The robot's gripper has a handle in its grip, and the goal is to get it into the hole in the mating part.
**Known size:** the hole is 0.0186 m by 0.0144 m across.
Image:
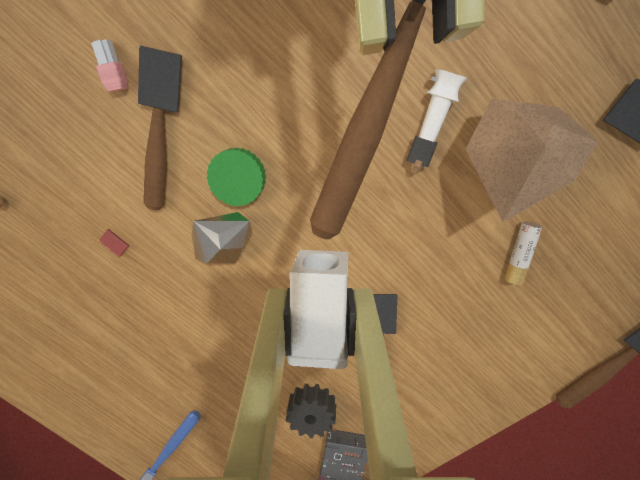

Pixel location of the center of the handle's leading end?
(321, 233)

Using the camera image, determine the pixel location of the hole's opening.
(321, 261)

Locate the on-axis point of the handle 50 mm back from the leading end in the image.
(376, 103)

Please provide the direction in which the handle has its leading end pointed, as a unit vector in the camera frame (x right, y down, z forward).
[-0.37, 0.87, 0.32]

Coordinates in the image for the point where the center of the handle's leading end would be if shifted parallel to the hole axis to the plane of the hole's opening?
(321, 264)

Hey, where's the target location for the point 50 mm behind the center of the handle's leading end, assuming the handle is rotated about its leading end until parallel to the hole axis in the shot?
(322, 92)

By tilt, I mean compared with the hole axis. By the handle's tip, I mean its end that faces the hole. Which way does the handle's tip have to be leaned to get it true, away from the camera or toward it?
Toward

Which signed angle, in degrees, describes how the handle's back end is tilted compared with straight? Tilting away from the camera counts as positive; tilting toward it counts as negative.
-2°

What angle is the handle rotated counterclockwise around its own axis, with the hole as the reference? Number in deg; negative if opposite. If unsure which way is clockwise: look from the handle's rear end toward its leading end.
3

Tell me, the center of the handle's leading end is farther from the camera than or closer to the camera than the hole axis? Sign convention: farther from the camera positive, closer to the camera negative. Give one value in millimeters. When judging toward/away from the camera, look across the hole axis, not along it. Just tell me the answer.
-3.2

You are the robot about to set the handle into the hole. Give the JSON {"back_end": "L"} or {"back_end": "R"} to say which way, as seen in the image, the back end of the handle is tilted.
{"back_end": "R"}

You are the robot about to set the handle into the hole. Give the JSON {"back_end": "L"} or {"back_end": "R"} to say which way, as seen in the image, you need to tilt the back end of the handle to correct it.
{"back_end": "L"}

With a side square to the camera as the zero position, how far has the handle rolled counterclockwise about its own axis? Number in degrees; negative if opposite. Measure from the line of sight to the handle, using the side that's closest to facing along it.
4

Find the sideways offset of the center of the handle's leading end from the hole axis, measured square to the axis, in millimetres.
3.2 mm
